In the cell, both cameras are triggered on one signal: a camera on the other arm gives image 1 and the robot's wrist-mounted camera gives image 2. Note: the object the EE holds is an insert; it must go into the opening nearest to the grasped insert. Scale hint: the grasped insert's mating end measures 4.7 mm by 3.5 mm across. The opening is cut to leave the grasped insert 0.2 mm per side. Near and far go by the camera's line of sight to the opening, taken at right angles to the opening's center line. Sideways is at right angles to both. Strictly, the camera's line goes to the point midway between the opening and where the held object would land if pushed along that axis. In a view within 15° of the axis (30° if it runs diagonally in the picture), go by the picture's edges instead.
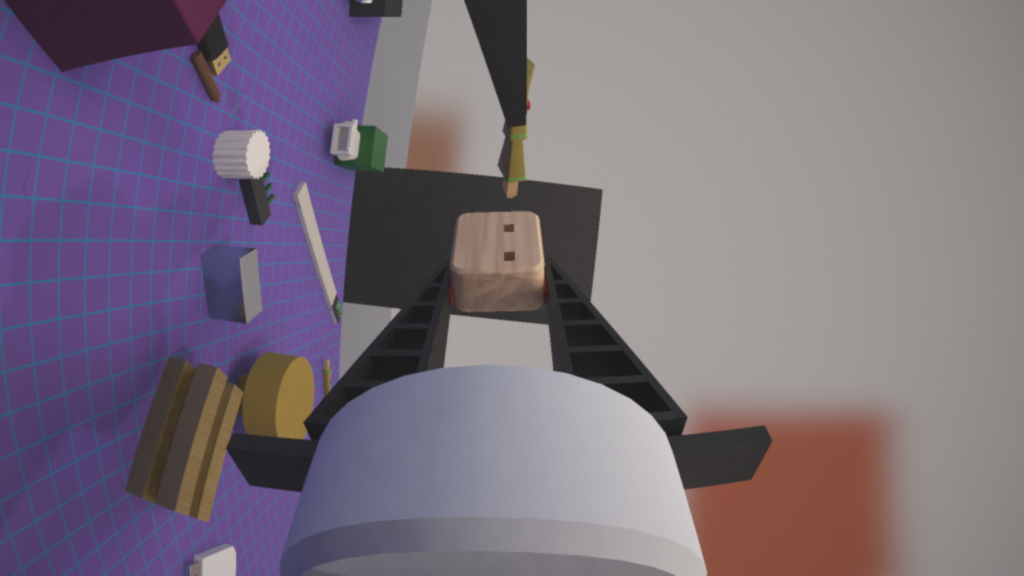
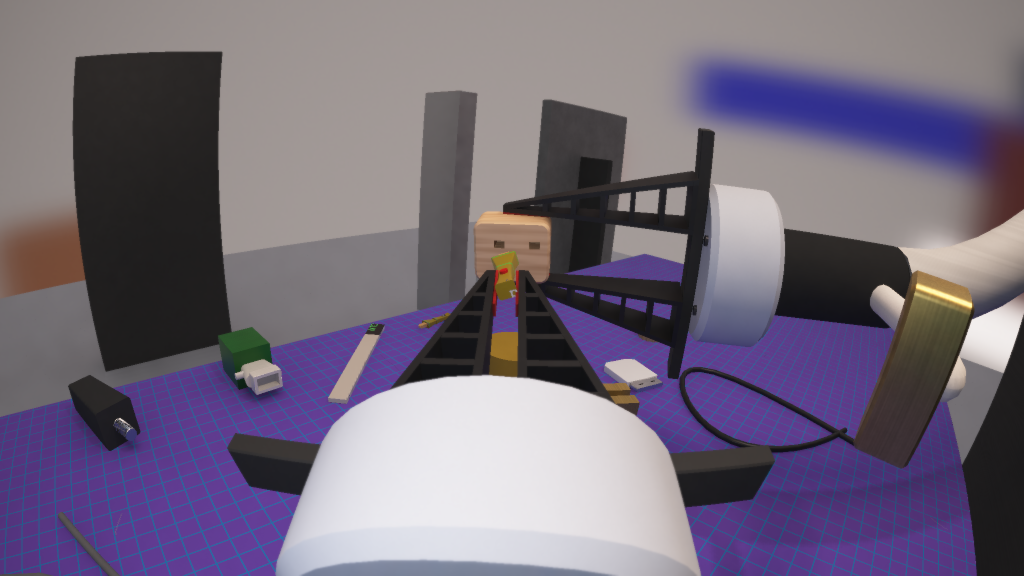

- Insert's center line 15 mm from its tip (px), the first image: [512, 158]
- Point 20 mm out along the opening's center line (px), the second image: [492, 258]

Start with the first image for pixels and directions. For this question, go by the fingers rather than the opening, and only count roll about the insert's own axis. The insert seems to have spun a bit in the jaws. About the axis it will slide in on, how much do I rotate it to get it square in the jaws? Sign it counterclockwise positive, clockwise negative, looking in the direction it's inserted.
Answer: -16.7°

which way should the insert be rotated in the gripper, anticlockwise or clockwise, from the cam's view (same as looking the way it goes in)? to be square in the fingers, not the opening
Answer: clockwise

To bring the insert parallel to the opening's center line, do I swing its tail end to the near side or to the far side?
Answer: Far side
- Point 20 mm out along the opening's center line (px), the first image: [507, 179]

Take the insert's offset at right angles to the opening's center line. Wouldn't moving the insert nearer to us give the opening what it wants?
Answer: No

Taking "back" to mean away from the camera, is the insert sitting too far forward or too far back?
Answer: too far forward
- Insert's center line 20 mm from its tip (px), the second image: [505, 267]
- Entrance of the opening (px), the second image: [499, 244]
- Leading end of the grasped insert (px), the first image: [509, 195]
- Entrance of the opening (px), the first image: [508, 228]

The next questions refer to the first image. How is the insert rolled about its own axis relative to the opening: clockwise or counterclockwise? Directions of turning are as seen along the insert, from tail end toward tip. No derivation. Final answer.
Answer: Counterclockwise
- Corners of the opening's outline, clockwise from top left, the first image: [503, 224], [514, 224], [514, 231], [503, 232]
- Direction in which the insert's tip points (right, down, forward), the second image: [-0.01, -0.33, 0.94]
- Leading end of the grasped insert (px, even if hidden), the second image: [504, 255]
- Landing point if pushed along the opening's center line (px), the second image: [509, 243]

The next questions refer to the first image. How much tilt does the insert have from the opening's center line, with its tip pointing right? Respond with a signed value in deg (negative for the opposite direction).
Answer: -5.0

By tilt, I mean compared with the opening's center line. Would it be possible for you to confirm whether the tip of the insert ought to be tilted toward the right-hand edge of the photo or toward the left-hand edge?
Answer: It ought to be tilted toward the right-hand edge.
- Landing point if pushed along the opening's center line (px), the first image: [510, 235]

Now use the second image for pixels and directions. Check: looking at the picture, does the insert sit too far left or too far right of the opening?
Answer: Too far right

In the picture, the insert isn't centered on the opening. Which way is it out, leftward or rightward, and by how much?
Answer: Rightward, 4.4 mm
